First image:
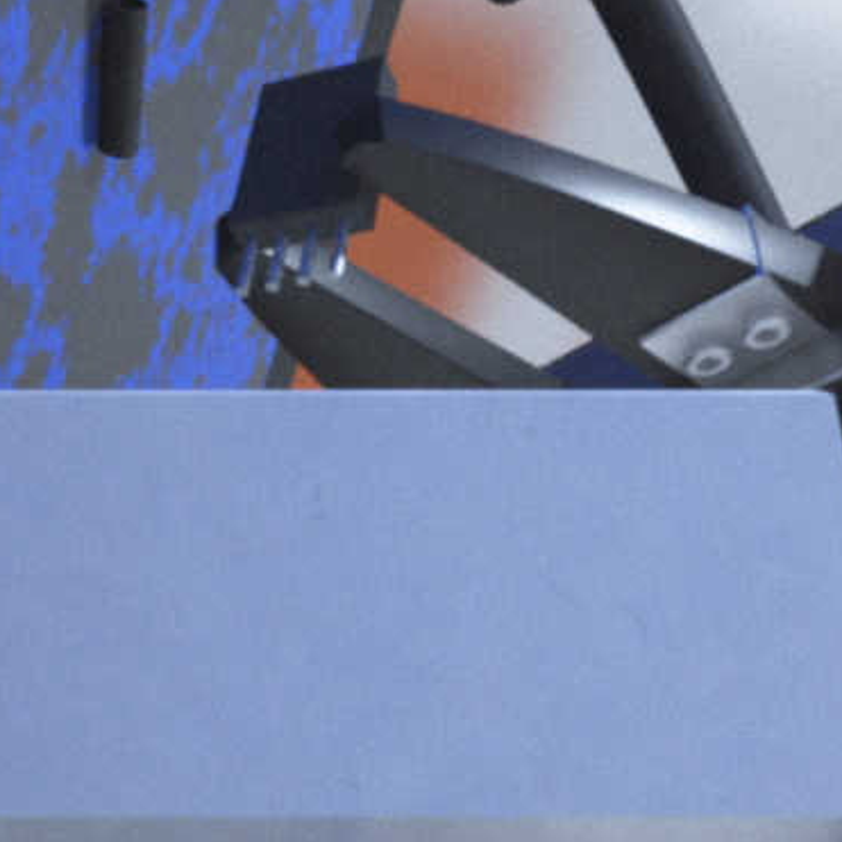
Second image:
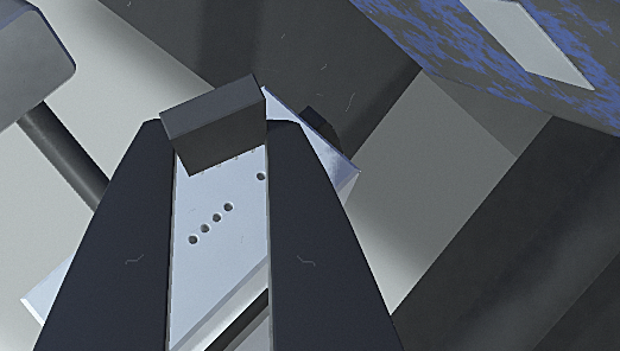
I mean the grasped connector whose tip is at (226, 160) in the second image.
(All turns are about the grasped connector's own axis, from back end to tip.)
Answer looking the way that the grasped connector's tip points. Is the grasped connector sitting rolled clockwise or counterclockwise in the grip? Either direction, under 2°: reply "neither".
counterclockwise

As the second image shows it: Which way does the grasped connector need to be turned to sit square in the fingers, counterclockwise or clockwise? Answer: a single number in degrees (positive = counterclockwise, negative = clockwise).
-24

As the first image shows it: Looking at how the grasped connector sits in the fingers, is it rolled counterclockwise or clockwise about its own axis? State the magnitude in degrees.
24° clockwise

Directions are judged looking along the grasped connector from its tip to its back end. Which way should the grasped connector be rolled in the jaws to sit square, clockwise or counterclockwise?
counterclockwise
